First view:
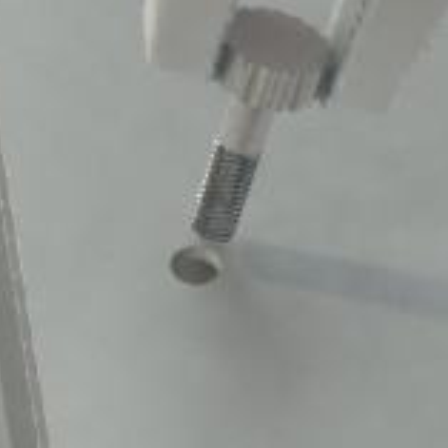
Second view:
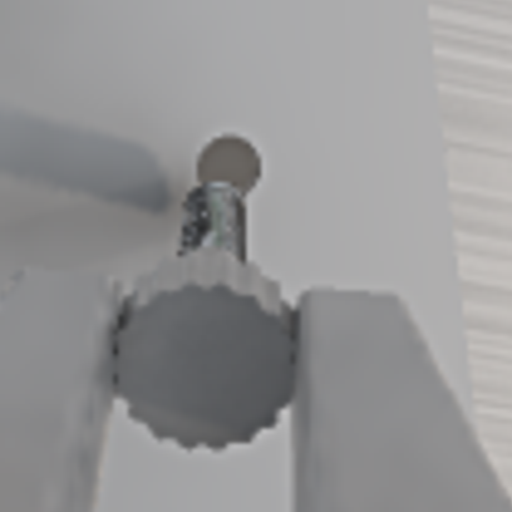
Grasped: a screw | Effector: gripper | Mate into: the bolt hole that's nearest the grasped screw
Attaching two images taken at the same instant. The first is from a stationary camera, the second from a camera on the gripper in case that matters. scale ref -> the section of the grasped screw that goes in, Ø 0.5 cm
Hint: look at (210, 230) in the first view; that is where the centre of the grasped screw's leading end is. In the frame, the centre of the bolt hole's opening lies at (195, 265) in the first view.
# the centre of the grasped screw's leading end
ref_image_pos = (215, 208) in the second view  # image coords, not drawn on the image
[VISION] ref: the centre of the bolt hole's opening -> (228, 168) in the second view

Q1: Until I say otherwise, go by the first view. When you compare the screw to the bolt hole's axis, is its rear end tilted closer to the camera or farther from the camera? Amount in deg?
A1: Farther, 14°
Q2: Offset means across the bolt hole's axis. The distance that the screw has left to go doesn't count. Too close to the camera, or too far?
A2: Too far.
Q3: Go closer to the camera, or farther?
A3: Closer.
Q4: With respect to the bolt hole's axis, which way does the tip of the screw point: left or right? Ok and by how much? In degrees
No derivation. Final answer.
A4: Left, 13°
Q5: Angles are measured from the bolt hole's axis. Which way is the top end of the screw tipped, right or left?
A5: It's tipped right.
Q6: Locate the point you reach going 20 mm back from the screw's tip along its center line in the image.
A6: (263, 75)
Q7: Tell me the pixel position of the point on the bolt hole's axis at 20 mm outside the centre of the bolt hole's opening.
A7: (200, 136)
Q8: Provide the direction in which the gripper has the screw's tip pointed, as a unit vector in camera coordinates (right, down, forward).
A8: [-0.26, 0.82, 0.52]
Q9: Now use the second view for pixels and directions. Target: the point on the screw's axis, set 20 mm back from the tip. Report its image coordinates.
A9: (206, 334)
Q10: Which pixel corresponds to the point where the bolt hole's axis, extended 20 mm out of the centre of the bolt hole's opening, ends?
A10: (299, 219)
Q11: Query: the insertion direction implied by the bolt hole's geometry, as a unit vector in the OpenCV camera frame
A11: [-0.18, -0.04, 0.98]
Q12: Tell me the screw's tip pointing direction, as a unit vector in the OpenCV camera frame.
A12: [0.07, -0.27, 0.96]
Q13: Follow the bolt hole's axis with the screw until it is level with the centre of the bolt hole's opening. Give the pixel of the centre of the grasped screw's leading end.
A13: (208, 203)
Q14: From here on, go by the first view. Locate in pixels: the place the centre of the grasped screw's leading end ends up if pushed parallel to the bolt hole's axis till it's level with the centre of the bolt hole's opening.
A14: (209, 245)
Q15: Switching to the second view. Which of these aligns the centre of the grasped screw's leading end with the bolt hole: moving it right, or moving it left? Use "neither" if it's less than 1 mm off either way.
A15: Right
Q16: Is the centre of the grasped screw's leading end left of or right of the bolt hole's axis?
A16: Left
